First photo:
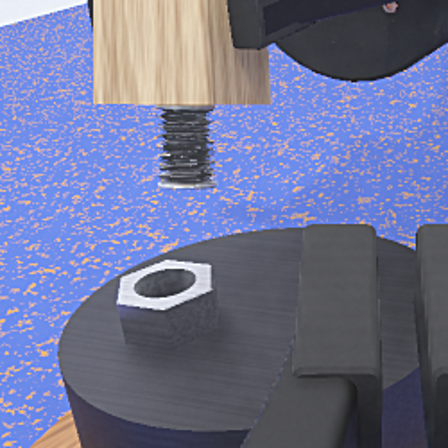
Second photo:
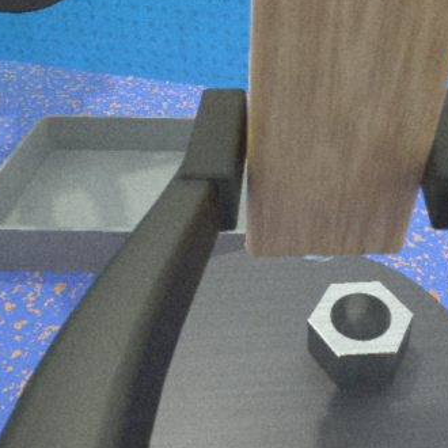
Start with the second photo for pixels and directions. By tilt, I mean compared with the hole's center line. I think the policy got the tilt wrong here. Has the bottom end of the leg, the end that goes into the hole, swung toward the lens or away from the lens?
away

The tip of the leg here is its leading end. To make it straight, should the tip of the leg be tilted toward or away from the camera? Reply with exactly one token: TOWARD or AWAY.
TOWARD

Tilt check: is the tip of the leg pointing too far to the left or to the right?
left

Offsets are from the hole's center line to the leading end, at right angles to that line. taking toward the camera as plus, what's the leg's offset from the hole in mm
+1.6 mm

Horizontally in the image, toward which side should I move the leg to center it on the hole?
The right.

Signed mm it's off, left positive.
13.1 mm
